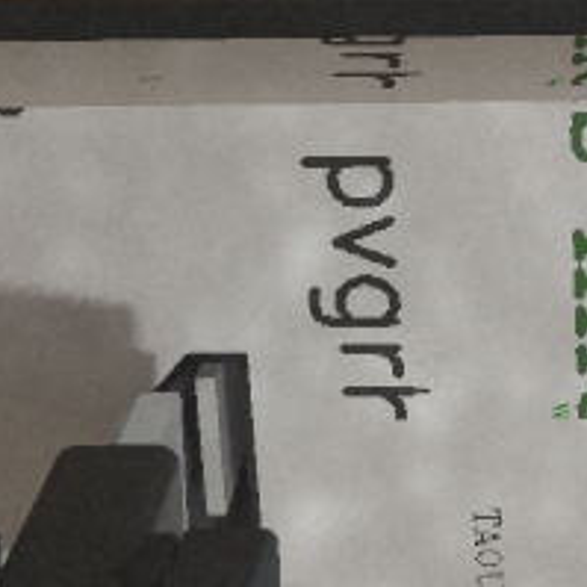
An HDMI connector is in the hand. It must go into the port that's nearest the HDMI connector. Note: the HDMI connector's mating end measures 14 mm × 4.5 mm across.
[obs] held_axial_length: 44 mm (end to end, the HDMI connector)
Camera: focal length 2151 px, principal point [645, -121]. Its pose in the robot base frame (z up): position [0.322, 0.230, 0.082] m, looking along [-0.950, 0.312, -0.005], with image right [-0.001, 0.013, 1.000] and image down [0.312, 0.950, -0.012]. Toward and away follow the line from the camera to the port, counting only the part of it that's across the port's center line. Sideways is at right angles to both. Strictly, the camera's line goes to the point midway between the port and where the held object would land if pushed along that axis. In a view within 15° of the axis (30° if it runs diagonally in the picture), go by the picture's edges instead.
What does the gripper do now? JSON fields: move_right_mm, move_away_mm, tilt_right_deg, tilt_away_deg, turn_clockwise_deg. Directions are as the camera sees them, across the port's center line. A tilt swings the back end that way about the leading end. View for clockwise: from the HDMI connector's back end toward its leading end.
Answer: {"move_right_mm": 2.9, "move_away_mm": 0.2, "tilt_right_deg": 0, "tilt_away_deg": 6, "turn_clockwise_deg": -1}
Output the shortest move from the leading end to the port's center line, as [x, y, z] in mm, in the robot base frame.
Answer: [0.0, 1.2, 2.6]
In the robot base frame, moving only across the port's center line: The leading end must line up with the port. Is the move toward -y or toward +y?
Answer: +y
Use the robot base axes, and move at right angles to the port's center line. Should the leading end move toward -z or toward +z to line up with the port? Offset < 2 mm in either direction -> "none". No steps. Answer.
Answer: +z
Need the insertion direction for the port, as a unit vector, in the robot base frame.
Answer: [-1.00, 0.00, 0.00]
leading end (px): [153, 485]
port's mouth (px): [208, 453]
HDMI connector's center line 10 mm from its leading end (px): [122, 563]
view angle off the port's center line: 35°
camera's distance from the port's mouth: 16.1 cm
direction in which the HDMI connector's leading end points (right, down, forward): [-0.03, -0.22, 0.97]
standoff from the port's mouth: 6 mm
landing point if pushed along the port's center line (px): [170, 438]
